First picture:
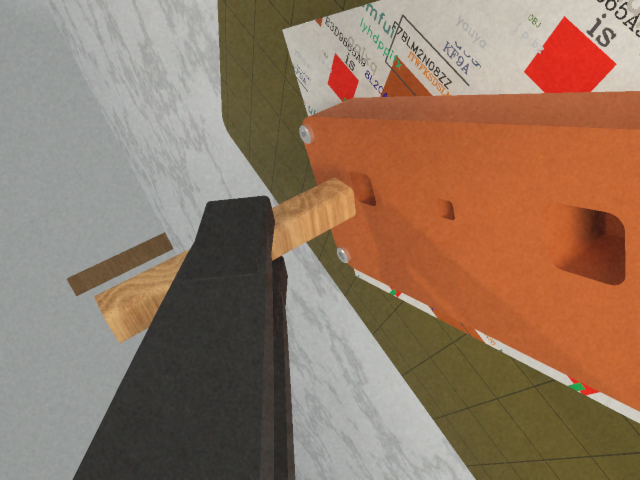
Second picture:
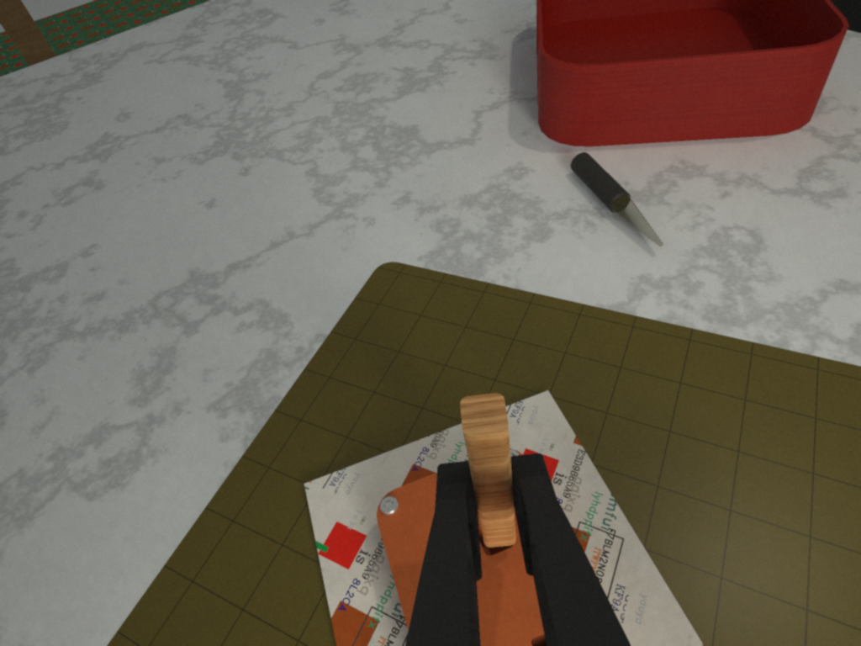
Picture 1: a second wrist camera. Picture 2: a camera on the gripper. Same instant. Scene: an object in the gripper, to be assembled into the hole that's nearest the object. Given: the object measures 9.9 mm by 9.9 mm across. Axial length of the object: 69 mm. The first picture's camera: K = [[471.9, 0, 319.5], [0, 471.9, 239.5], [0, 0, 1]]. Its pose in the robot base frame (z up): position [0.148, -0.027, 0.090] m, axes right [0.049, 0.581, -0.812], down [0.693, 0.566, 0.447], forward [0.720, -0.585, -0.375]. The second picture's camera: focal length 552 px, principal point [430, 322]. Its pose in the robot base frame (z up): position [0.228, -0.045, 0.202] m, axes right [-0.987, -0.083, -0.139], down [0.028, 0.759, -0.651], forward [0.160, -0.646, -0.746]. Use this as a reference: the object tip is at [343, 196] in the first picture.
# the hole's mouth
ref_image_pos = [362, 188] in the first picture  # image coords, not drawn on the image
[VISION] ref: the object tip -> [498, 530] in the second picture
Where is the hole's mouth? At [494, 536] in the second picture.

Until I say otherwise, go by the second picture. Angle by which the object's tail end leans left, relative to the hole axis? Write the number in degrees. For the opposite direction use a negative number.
0
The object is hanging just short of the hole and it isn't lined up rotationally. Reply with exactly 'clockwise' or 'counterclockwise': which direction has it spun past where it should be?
clockwise
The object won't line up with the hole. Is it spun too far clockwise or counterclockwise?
It's spun 17° too far clockwise.
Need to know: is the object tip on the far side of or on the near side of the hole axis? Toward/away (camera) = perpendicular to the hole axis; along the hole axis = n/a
near side
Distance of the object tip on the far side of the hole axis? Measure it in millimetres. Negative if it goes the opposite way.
-1.0
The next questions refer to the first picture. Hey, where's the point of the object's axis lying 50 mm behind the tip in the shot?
[181, 281]
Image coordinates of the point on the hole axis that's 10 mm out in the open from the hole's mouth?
[335, 202]
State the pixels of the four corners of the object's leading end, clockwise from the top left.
[331, 175], [353, 189], [356, 218], [335, 203]
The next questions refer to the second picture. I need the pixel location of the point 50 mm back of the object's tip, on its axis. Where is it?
[488, 454]
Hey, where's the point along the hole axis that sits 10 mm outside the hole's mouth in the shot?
[493, 524]
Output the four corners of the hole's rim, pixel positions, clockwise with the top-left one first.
[474, 527], [503, 515], [516, 545], [486, 557]
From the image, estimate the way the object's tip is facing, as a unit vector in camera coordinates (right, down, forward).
[0.14, 0.65, 0.75]
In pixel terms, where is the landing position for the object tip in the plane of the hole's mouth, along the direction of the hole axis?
[499, 538]
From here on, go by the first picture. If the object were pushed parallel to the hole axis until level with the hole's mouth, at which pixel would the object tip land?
[364, 186]
